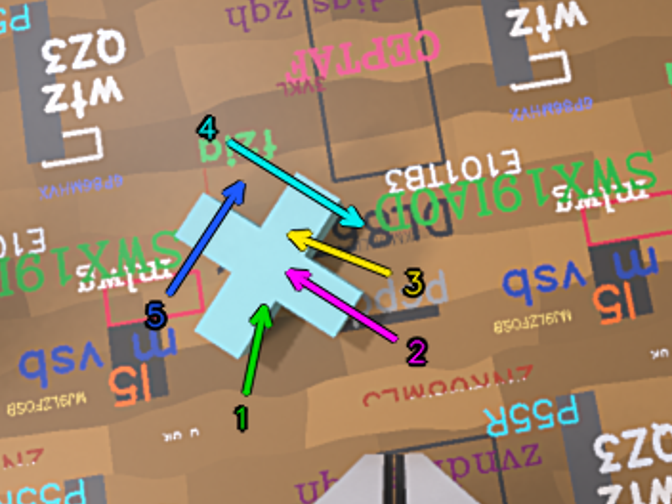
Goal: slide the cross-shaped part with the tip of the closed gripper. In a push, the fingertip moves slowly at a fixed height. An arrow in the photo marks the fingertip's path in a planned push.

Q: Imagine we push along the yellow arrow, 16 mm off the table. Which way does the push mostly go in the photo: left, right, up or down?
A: left

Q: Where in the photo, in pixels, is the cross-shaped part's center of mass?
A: [273, 265]

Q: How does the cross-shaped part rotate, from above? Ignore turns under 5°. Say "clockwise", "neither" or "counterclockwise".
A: counterclockwise
